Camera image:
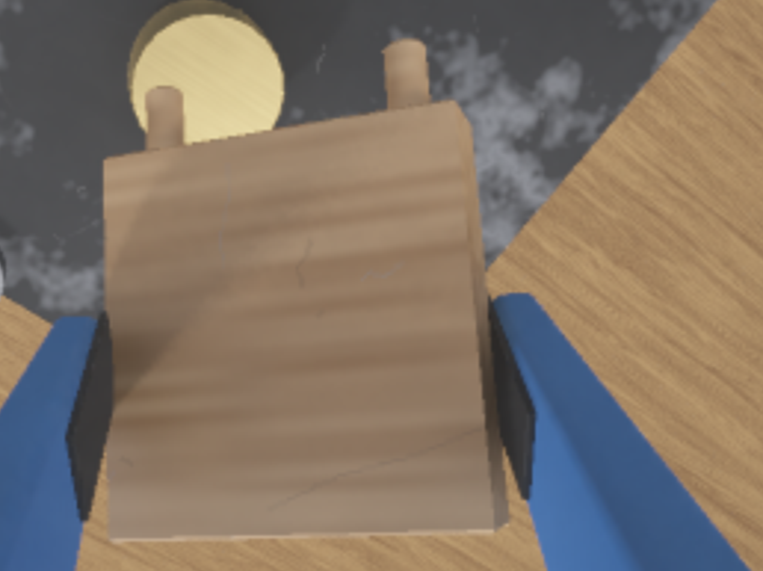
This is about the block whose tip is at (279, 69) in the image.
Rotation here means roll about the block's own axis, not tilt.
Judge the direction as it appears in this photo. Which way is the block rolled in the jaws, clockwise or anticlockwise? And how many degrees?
anticlockwise, 20 degrees

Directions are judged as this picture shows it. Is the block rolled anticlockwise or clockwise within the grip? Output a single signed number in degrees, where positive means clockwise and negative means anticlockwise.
-20

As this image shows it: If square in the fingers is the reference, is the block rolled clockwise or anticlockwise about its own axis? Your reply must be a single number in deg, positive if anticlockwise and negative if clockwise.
+20

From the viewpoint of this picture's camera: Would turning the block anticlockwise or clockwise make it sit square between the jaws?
clockwise
